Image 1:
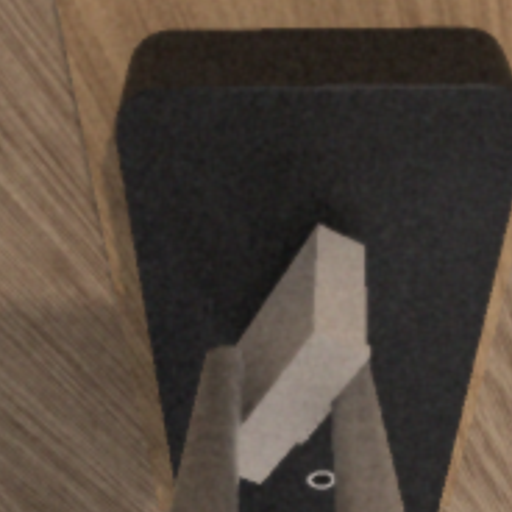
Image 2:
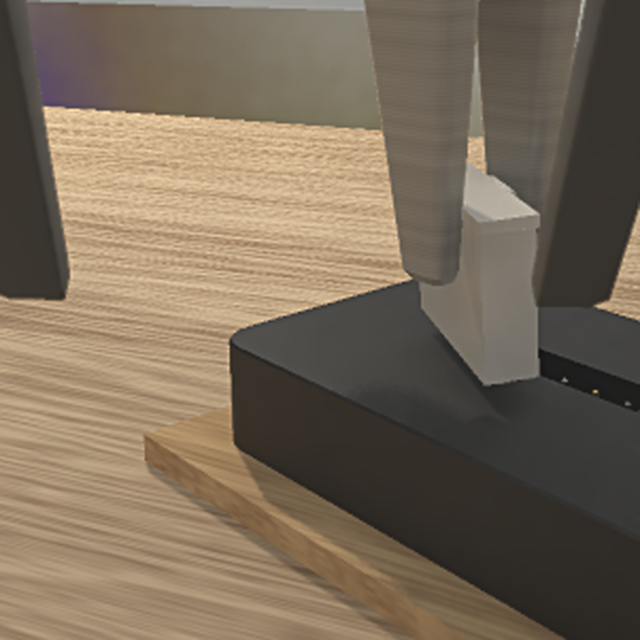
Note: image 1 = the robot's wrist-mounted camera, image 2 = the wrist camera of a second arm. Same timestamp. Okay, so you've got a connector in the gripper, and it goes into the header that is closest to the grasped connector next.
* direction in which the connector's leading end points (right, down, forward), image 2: [0.08, 0.94, 0.33]

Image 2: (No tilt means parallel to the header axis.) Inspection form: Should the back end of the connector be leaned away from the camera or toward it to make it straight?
The back end should be leaned 3° away from the camera.

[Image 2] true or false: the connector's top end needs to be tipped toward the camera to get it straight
false

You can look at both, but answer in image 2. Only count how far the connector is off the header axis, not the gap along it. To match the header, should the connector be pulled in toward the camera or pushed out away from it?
Pulled in

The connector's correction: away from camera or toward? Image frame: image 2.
Toward the camera.
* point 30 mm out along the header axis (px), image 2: (575, 186)

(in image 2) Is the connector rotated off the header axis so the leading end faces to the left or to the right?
right

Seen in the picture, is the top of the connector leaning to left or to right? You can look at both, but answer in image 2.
left
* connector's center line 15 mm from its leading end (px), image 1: (288, 364)
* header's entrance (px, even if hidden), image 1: (329, 344)

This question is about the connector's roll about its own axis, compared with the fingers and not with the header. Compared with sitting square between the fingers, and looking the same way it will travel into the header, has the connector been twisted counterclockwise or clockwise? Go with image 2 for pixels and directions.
clockwise

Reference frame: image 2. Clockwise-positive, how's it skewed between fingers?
+28°
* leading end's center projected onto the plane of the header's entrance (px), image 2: (475, 358)

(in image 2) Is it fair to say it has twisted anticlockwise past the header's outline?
No

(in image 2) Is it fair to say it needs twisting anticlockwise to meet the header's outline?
Yes
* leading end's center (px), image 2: (475, 341)
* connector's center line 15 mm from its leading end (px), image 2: (472, 254)
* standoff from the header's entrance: 3 mm
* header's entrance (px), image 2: (565, 371)
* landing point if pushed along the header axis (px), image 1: (292, 291)
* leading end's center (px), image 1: (293, 302)
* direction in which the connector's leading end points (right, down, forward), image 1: [0.06, -0.73, 0.68]
